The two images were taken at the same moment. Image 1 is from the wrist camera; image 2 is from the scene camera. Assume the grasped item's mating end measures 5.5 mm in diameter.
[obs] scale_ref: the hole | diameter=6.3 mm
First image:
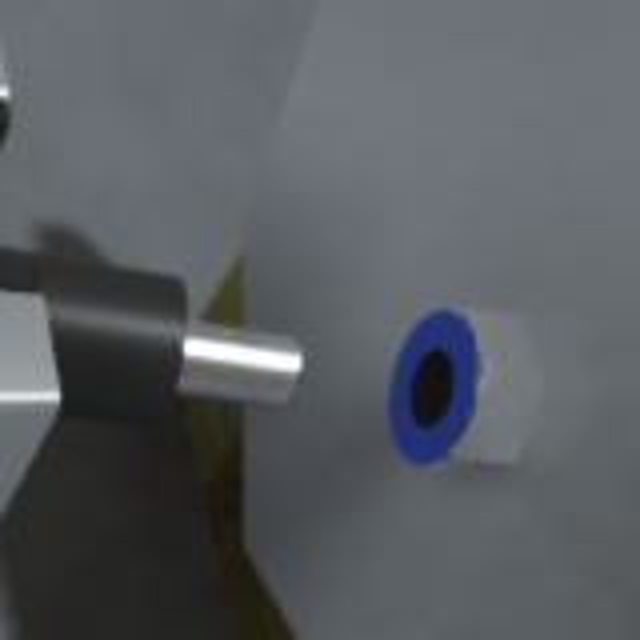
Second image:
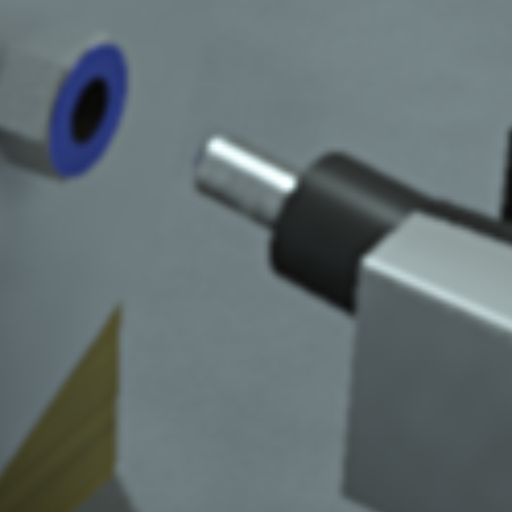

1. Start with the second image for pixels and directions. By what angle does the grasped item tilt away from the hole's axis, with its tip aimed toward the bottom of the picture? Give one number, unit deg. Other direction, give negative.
-8

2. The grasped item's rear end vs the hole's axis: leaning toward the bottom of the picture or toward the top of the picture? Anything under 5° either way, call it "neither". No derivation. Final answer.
Down

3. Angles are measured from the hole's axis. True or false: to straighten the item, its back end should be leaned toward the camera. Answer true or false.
false

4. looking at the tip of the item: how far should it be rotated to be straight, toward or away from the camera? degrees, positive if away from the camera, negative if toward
-3°

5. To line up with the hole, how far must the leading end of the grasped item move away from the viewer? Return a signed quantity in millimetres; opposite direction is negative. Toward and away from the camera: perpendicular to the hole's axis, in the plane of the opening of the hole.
0.0
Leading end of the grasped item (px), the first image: (295, 374)
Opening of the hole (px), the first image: (431, 388)
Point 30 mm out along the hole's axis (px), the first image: (88, 352)
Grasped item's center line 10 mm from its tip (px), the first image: (174, 356)
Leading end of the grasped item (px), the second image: (207, 160)
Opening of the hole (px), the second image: (89, 110)
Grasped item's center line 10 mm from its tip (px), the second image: (302, 210)
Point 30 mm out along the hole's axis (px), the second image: (398, 218)
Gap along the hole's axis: 12.2 mm
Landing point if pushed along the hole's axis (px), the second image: (86, 117)
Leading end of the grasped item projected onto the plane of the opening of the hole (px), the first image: (427, 388)
